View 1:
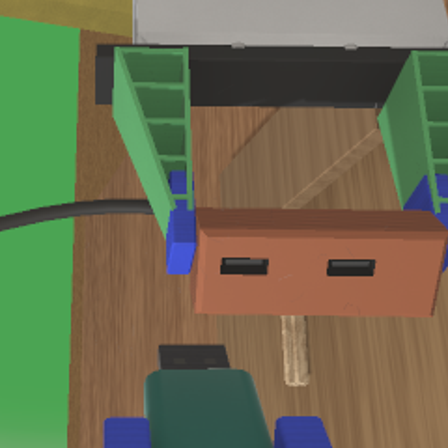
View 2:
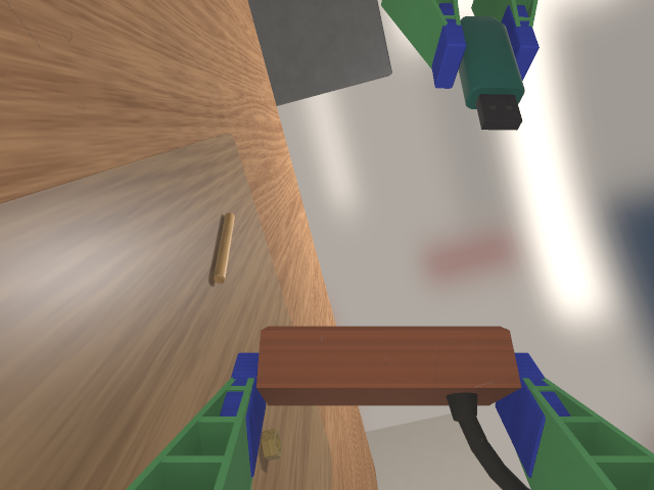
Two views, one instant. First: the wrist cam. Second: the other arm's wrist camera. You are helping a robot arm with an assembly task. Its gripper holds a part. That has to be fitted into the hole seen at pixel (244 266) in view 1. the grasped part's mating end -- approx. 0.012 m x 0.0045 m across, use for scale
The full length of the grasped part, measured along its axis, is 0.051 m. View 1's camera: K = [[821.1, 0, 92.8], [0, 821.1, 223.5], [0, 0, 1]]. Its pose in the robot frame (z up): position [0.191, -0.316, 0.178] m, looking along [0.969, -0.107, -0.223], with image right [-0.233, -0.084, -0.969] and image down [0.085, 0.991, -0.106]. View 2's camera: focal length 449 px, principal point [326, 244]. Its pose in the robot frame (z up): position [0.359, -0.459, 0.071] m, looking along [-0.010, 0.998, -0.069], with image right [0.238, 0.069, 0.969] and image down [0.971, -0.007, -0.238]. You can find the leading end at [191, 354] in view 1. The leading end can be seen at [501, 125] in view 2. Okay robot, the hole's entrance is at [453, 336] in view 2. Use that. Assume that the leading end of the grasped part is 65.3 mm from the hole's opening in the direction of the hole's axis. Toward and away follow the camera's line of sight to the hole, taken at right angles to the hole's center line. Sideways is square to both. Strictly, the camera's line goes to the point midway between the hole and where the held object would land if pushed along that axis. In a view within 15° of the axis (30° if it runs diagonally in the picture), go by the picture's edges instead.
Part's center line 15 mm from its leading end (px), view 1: [200, 403]
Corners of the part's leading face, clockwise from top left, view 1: [158, 343], [224, 343], [223, 364], [157, 365]
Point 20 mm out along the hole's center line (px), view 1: [257, 303]
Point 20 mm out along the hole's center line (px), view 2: [444, 271]
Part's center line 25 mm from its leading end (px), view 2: [488, 72]
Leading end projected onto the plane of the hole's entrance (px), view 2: [551, 318]
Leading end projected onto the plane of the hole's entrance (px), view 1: [165, 215]
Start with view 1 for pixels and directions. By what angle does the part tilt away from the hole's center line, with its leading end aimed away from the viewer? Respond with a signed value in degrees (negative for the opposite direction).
0
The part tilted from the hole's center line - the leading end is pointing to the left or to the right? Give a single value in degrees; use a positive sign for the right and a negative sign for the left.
0
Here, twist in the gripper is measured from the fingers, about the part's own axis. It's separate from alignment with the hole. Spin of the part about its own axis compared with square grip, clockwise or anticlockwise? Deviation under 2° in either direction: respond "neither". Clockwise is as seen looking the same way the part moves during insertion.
neither
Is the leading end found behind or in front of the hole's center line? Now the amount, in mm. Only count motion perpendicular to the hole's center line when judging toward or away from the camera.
20 mm in front
